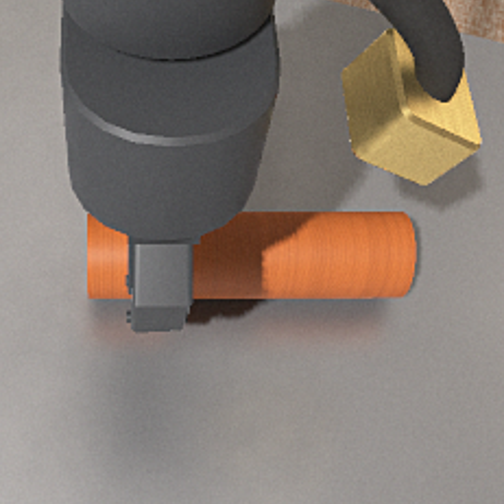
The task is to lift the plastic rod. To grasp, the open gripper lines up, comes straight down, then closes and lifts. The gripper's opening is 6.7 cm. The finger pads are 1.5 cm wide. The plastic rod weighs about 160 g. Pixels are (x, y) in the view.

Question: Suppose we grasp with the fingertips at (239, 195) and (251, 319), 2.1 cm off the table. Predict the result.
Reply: It's held firmly, and lifts cleanly.
